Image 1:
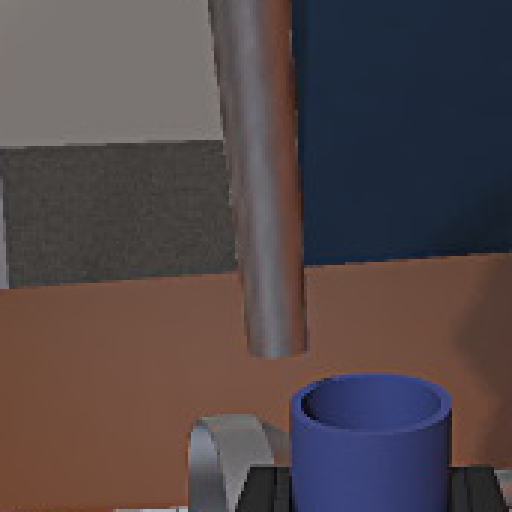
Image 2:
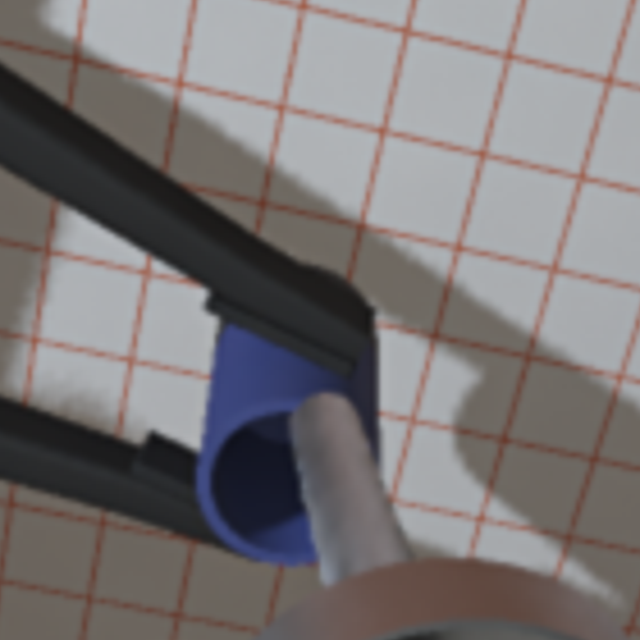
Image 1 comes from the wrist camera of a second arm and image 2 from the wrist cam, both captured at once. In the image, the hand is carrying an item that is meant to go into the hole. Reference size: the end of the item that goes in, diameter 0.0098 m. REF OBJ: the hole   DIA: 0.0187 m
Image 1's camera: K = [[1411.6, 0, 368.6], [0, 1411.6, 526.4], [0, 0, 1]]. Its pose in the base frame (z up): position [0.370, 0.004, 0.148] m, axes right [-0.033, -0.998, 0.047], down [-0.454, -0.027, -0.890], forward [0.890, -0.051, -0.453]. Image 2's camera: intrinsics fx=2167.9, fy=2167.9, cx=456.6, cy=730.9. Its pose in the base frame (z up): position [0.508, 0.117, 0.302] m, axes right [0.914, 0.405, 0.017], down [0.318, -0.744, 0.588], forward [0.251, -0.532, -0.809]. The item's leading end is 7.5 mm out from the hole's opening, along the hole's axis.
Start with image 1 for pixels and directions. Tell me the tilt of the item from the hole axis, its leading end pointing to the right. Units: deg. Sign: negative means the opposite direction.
+3
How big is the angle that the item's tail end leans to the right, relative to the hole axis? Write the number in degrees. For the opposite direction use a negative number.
-3
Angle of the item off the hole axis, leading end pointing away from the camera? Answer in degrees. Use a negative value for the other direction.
-8
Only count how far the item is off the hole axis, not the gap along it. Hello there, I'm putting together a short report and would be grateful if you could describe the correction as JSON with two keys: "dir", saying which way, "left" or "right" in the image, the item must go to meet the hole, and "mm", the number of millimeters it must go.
{"dir": "right", "mm": 11.9}
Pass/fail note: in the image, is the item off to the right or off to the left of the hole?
Off to the left
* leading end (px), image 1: (278, 351)
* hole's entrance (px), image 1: (370, 402)
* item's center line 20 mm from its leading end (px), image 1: (265, 194)
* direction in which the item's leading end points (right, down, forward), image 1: [0.06, 0.94, 0.33]
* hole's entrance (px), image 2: (289, 484)
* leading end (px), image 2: (324, 425)
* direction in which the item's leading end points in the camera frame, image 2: [-0.18, -0.54, 0.82]
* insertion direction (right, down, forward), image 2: [-0.04, -0.54, 0.84]
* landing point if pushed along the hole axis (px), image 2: (324, 398)
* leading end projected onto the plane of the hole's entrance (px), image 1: (280, 405)
